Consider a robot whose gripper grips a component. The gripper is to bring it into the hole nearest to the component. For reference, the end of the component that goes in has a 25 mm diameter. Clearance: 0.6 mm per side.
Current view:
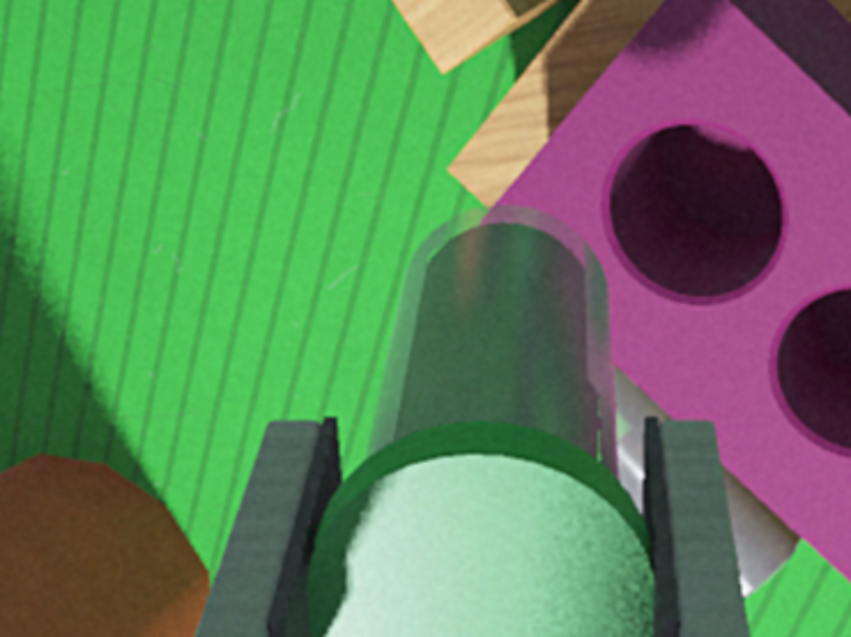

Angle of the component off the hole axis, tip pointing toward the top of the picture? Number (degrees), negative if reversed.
1
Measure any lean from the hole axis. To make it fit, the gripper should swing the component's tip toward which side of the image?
Right
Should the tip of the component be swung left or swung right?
It should be swung right.
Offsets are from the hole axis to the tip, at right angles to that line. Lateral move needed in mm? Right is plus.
9.7 mm
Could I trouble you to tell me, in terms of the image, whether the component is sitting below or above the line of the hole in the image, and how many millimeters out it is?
Above, 4.7 mm
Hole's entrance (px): (693, 214)
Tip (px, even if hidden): (505, 300)
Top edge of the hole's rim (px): (696, 126)
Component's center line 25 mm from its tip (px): (498, 393)
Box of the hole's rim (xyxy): [607, 126, 781, 298]
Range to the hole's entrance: 24.3 cm
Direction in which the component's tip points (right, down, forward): [0.00, -0.49, 0.87]
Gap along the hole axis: 50.2 mm
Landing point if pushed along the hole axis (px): (630, 176)
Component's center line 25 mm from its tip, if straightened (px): (422, 383)
